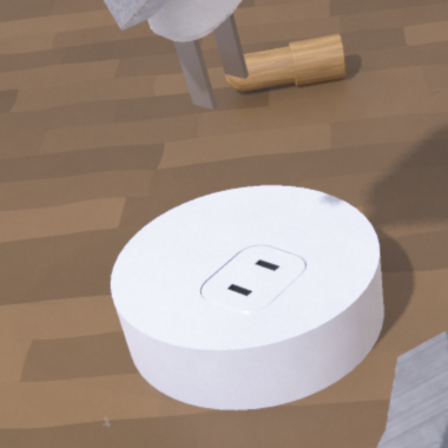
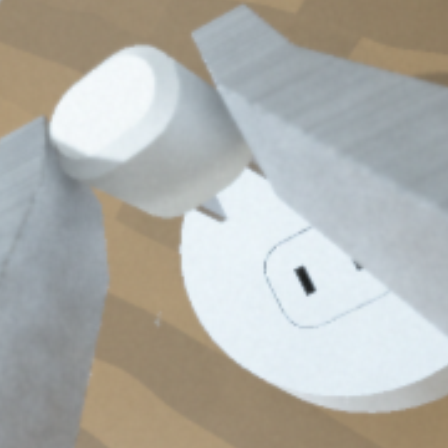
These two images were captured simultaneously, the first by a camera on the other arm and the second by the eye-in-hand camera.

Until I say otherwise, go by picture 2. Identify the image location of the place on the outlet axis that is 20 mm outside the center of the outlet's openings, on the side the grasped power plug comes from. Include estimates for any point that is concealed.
[303, 242]

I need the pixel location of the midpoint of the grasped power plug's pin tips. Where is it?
[247, 190]

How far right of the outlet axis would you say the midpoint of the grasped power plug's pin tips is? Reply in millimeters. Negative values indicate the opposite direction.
0.3

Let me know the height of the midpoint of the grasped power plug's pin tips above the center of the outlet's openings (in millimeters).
55.4 mm

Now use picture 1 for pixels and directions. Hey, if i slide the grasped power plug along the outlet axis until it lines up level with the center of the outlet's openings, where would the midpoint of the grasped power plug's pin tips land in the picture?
[256, 278]

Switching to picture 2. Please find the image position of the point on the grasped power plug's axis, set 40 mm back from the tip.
[131, 124]

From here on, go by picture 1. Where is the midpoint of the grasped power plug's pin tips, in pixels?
[221, 91]

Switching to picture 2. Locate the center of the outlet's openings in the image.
[330, 267]

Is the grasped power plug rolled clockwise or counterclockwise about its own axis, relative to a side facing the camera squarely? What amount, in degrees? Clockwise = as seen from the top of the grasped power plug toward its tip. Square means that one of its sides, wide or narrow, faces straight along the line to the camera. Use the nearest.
Clockwise, 29°

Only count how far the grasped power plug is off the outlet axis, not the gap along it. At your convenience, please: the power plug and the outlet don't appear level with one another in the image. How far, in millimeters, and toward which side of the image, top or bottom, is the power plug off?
Toward the bottom, 1.0 mm

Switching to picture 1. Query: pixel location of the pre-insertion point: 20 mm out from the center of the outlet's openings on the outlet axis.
[242, 216]

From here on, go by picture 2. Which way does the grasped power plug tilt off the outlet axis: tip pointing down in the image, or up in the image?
Up

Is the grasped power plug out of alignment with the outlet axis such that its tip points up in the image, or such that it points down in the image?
Up

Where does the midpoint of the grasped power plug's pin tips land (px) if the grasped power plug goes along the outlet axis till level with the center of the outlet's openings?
[332, 271]

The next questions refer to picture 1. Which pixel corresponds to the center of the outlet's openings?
[253, 277]

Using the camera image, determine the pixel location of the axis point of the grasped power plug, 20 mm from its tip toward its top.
[199, 12]

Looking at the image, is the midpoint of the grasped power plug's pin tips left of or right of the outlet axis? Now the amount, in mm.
Right, 0.7 mm

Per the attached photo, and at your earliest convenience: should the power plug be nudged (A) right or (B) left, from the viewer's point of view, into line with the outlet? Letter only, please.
B
